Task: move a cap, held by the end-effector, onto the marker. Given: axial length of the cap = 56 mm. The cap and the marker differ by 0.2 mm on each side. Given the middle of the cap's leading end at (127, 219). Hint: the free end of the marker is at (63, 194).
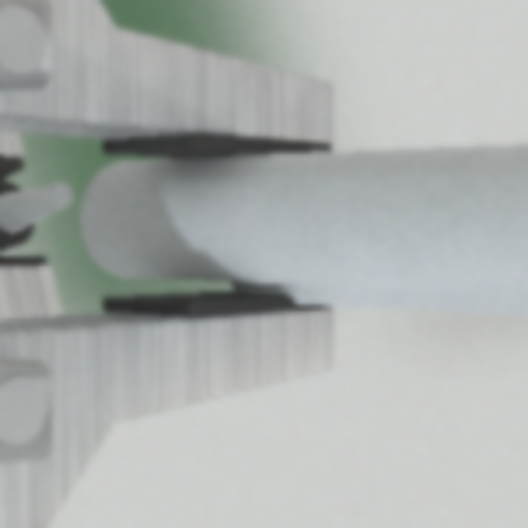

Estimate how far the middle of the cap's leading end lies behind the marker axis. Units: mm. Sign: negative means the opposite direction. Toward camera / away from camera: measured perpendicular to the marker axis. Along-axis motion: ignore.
0.1

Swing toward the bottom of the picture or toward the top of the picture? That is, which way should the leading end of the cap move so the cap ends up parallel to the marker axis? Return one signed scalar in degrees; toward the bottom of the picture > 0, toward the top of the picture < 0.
11

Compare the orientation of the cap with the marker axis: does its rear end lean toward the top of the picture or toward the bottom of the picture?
down

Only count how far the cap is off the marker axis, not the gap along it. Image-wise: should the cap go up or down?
Up

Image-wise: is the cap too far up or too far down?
Too far down

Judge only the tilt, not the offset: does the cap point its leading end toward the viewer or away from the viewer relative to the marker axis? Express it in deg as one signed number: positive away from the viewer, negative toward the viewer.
12

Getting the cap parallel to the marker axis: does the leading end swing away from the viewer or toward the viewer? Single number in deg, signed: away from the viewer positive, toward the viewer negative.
-12
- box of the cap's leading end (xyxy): [79, 161, 172, 277]
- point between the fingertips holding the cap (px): (288, 225)
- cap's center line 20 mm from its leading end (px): (282, 218)
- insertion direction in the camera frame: [-0.87, 0.23, 0.43]
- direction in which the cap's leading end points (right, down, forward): [-0.82, 0.00, 0.58]
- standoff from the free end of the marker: 6.2 mm
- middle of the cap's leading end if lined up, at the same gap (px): (112, 178)
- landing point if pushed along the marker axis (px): (79, 234)
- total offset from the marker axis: 4.1 mm
